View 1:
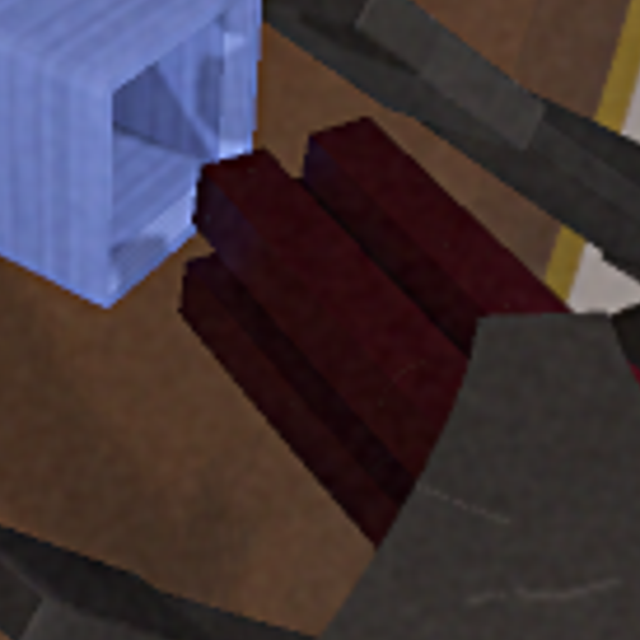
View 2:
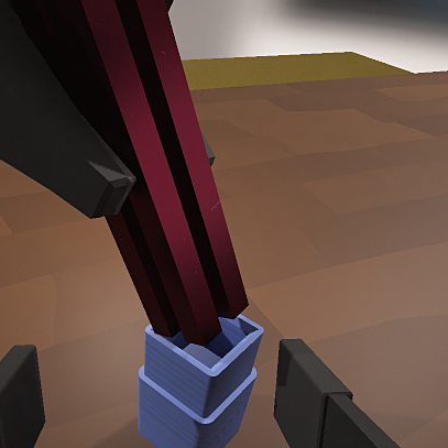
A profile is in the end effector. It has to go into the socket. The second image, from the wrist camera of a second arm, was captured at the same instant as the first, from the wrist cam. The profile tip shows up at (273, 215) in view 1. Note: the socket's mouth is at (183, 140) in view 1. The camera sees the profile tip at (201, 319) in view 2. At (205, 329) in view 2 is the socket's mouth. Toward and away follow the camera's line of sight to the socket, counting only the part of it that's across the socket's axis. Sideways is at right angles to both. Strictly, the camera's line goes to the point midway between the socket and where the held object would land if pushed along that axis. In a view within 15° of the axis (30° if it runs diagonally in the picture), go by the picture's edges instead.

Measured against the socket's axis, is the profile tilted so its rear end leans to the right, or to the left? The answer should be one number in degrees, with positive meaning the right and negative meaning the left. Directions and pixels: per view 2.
-24
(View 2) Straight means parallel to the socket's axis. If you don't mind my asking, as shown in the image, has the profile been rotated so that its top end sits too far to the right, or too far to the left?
Its top end sits 24° too far to the left.
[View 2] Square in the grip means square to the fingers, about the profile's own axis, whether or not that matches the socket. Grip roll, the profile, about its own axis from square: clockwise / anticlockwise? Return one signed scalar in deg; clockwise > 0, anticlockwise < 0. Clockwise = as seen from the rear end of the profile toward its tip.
8
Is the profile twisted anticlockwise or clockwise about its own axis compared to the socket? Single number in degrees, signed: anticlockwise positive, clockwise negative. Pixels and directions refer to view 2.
-1
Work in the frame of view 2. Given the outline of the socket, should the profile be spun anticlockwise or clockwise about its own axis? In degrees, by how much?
1° anticlockwise
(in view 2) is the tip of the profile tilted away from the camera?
no
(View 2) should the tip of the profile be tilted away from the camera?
yes
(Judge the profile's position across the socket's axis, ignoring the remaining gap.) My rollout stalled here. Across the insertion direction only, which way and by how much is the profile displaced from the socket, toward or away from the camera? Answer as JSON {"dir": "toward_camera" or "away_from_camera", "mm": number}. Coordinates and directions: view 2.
{"dir": "toward_camera", "mm": 6}
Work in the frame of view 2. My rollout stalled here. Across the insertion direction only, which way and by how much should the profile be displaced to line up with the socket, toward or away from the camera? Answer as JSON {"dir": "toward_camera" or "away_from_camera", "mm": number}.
{"dir": "away_from_camera", "mm": 6}
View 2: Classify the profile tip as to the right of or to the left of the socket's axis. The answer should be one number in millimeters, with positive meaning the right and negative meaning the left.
-2
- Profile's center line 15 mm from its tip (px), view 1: (358, 308)
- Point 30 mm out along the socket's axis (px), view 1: (450, 248)
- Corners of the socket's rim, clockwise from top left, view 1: (124, 100), (243, 13), (233, 173), (122, 268)
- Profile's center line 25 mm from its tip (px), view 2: (173, 240)
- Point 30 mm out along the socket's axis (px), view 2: (218, 248)
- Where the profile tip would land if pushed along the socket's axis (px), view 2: (197, 343)
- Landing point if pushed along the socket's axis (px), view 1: (192, 180)
